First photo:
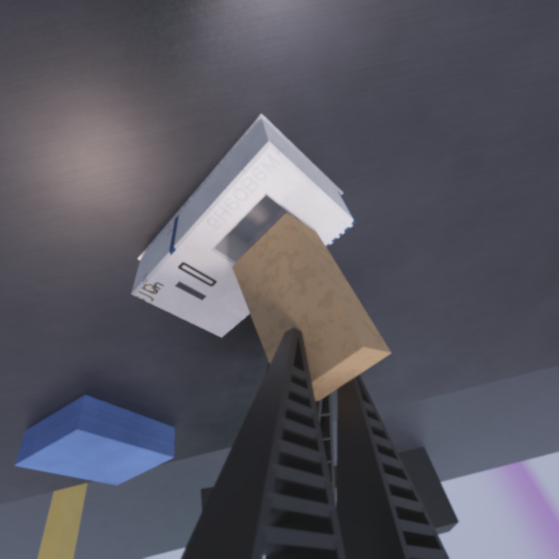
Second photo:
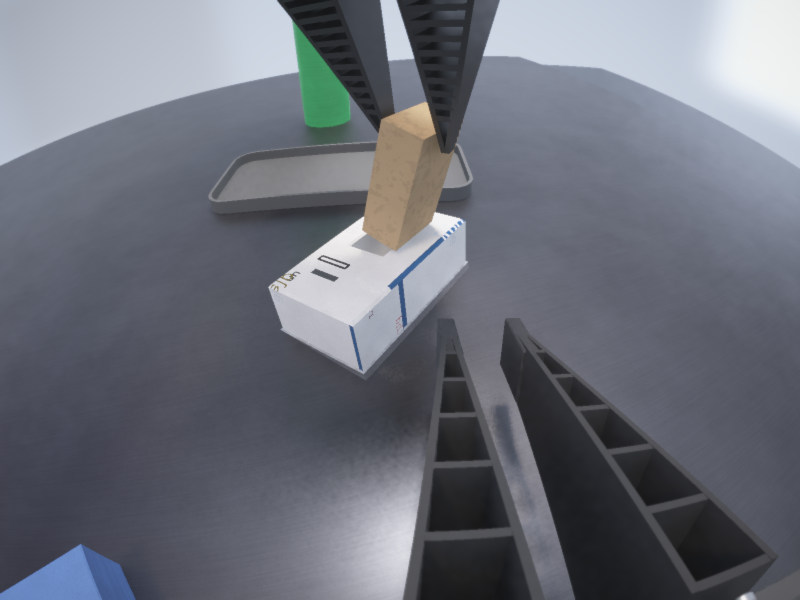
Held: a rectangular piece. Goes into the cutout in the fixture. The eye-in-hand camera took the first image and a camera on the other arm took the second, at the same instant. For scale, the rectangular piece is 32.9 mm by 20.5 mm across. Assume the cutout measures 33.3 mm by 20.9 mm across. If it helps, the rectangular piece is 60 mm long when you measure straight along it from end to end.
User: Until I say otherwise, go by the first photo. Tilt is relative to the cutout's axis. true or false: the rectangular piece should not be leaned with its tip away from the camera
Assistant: false
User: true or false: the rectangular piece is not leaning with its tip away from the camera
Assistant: true
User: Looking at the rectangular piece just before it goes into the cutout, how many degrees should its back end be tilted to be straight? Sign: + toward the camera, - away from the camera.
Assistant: +14°
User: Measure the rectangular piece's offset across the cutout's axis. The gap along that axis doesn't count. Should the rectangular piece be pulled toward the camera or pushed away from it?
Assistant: pulled
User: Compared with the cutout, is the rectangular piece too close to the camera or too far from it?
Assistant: Too far
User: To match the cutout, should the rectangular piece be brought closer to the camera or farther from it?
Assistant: Closer
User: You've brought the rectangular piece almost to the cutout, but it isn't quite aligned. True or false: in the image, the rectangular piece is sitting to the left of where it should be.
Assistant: False
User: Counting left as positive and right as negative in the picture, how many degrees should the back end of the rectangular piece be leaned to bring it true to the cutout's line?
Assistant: 12°
